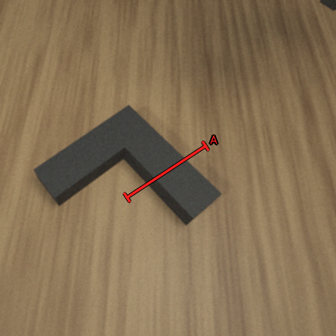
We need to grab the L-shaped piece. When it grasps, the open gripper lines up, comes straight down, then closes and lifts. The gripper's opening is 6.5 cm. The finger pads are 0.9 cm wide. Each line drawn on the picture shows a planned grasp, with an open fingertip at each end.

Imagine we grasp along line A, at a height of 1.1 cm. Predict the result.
It's held firmly, and lifts cleanly.
